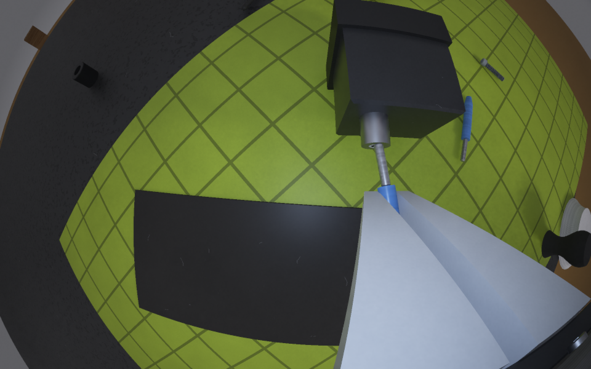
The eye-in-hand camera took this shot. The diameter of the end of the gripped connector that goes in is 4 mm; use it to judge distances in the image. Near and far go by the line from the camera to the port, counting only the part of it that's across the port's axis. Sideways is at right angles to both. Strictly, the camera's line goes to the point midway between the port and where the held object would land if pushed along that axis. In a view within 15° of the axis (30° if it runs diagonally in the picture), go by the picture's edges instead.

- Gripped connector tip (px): (378, 144)
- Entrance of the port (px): (376, 146)
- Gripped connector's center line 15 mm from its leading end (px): (385, 179)
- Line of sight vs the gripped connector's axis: 73 degrees
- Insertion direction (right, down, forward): [0.00, -1.00, 0.07]
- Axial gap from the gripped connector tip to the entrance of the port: 0.0 cm
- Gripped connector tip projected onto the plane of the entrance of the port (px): (378, 143)
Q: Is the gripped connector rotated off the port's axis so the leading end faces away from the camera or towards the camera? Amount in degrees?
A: 3 degrees away
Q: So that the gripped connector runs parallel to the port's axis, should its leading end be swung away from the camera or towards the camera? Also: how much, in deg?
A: 3 degrees towards
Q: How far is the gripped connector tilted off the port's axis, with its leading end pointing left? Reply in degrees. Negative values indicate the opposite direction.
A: 8
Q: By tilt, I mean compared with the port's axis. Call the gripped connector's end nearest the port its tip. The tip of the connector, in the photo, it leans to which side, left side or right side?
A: left
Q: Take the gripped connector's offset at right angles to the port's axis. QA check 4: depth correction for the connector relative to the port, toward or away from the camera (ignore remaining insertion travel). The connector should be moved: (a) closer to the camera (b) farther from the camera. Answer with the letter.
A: b
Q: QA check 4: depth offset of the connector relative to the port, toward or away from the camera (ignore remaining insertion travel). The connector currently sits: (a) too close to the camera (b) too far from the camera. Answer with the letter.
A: a
